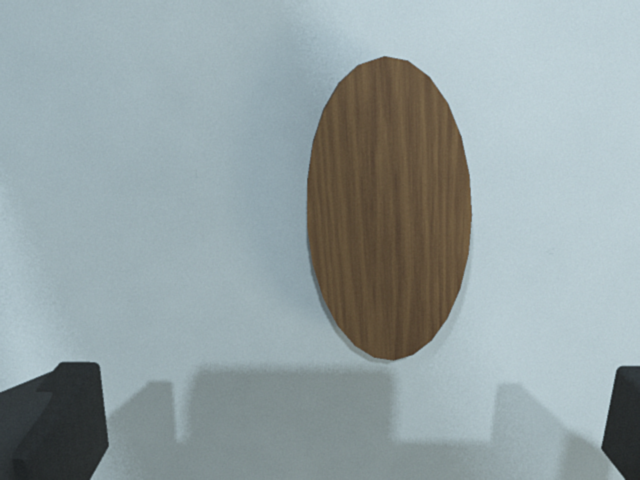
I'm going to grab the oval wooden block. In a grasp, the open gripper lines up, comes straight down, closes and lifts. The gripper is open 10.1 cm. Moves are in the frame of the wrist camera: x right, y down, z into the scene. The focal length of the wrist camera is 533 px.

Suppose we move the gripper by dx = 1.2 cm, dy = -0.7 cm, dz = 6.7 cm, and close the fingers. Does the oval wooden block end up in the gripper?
Yes

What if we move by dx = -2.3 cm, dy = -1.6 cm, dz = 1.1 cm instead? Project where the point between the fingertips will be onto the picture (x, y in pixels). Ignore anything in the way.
(250, 321)

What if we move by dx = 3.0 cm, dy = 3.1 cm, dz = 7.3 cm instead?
(431, 430)
